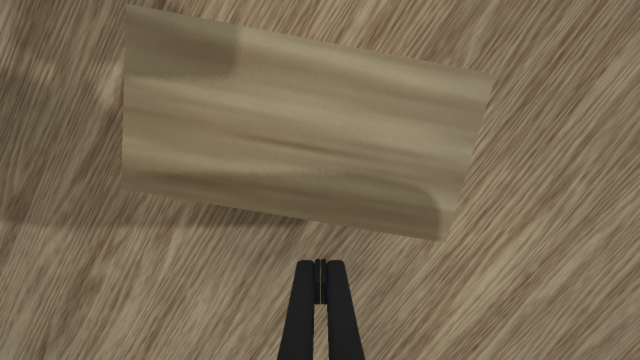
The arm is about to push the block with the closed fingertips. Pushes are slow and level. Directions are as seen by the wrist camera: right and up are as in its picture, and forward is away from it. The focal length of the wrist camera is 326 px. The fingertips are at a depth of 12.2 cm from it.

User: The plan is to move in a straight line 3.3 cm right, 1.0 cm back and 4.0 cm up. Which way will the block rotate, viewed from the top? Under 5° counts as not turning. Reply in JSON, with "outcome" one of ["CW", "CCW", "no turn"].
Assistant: {"outcome": "CCW"}

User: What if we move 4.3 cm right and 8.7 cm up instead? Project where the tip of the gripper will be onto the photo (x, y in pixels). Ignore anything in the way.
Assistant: (435, 38)

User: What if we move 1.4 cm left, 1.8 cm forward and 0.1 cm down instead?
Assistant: (287, 260)

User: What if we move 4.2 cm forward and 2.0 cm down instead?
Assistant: (320, 286)
